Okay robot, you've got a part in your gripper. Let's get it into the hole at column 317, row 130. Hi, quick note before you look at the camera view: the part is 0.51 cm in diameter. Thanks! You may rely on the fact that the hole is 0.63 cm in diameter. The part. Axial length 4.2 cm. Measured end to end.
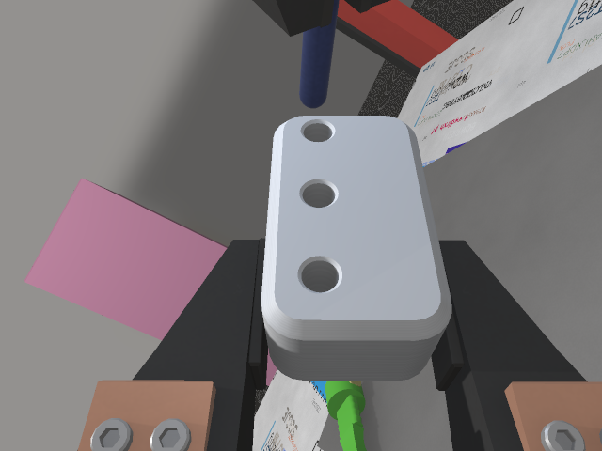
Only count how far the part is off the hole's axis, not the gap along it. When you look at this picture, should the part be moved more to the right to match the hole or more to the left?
right

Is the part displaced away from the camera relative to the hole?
No

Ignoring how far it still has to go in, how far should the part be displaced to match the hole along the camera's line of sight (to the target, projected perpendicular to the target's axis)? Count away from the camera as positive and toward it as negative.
+6.6 mm

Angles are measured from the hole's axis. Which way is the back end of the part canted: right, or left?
It's canted right.

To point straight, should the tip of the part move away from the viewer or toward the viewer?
toward

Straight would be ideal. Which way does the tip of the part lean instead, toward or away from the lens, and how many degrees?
Away from the lens, 5°
